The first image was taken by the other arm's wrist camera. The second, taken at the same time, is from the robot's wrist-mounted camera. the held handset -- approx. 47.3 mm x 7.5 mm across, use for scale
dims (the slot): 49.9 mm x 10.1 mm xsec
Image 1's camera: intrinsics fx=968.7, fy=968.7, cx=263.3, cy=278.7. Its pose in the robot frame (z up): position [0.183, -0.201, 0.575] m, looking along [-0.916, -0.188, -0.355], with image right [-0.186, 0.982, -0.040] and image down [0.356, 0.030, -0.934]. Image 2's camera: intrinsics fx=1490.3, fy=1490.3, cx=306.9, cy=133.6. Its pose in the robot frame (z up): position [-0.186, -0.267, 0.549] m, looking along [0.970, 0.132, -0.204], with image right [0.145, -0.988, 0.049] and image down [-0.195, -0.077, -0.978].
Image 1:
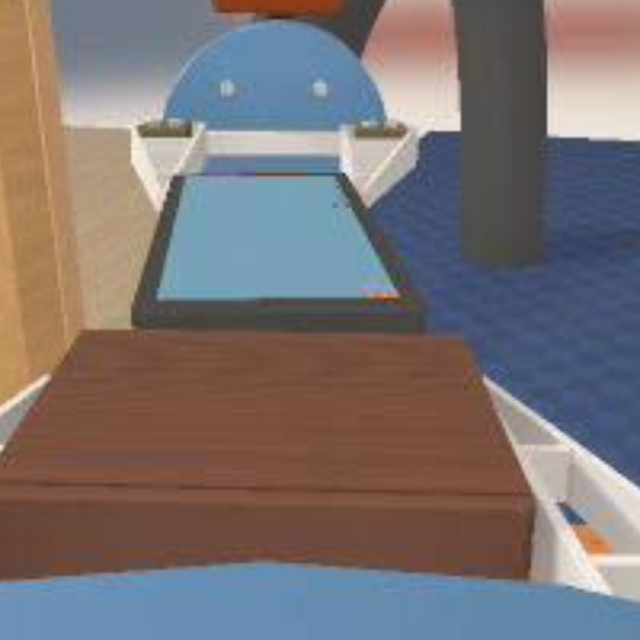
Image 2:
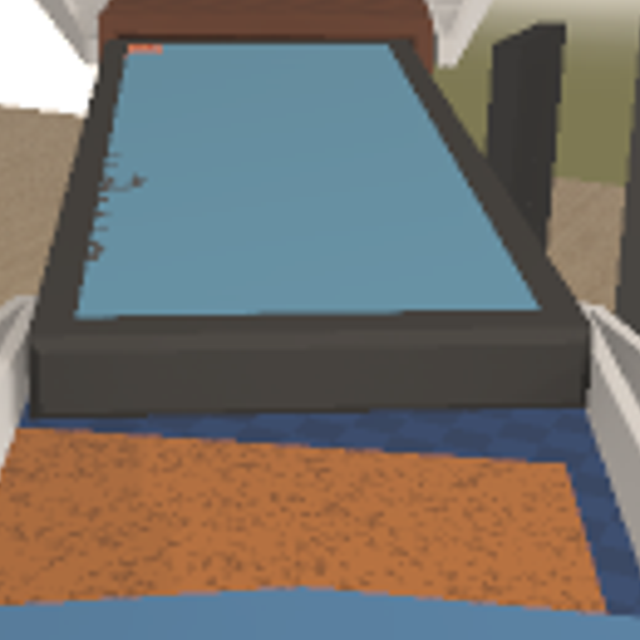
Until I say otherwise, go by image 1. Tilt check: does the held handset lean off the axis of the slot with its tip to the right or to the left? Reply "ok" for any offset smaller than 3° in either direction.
Right

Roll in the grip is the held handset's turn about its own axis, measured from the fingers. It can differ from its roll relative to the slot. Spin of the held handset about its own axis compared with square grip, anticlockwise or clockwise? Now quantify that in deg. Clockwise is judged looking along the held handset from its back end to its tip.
0°

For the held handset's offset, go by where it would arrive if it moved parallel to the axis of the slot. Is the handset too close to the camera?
Yes.

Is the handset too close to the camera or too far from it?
Too close
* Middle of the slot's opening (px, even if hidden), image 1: (271, 382)
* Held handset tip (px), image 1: (279, 330)
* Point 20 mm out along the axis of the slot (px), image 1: (275, 336)
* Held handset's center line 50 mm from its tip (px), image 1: (268, 249)
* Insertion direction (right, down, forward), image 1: [-0.05, 0.29, -0.96]
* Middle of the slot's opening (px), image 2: (265, 66)
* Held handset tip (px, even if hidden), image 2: (257, 60)
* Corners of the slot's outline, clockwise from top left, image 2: (115, 34), (415, 38), (413, 97), (116, 93)
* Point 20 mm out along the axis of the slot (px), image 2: (261, 96)
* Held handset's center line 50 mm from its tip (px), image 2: (273, 150)
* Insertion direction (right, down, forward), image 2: [0.01, -0.28, 0.96]
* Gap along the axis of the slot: 12 mm
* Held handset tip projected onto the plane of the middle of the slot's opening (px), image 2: (259, 43)
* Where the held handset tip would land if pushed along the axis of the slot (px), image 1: (277, 358)

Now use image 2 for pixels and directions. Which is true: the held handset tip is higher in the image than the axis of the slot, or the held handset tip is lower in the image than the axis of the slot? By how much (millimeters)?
Higher, 4 mm
